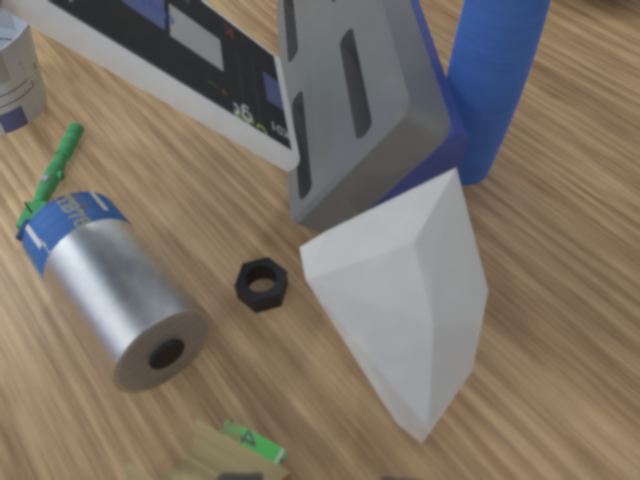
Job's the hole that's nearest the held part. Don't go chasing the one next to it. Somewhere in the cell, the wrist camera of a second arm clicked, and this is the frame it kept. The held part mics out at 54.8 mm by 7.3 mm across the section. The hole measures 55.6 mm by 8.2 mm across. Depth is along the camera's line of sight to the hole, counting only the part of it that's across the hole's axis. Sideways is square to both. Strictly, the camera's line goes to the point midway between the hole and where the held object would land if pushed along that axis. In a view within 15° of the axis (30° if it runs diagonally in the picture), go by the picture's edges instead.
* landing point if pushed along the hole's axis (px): (308, 124)
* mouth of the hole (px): (300, 141)
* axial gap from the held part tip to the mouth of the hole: 10.8 mm

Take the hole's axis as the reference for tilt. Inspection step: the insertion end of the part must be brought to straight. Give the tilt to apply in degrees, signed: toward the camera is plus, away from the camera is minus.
14.2°
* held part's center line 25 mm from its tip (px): (233, 78)
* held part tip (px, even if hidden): (284, 112)

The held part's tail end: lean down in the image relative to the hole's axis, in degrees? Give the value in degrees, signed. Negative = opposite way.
-6.6
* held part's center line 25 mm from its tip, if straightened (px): (223, 83)
